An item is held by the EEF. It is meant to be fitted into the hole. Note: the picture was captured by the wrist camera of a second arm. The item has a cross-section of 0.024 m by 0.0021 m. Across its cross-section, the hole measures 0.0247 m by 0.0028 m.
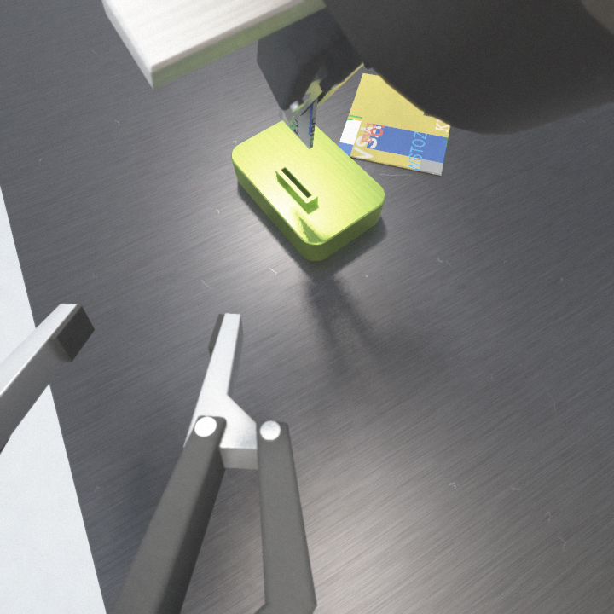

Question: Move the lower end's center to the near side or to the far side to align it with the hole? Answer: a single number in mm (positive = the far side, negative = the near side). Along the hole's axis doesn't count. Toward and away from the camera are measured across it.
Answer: -2.6
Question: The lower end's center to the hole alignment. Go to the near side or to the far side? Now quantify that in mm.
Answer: near side, 2.6 mm
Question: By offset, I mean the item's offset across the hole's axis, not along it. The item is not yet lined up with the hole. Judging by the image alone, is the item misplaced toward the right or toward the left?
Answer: Toward the right
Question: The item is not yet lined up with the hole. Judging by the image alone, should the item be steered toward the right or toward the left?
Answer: Toward the left
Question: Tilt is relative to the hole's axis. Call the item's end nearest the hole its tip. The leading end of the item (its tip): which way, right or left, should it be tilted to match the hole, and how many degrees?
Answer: Right, 5°
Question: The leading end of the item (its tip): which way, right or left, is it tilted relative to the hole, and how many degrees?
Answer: Left, 5°
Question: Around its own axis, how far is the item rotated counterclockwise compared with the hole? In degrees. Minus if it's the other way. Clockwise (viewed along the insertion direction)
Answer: 0
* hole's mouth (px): (296,182)
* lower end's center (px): (295,132)
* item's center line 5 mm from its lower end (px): (295,122)
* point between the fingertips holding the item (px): (299,99)
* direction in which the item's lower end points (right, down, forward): [-0.07, 0.34, 0.94]
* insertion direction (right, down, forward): [0.02, 0.37, 0.93]
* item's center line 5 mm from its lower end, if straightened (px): (294,122)
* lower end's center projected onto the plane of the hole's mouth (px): (298,178)
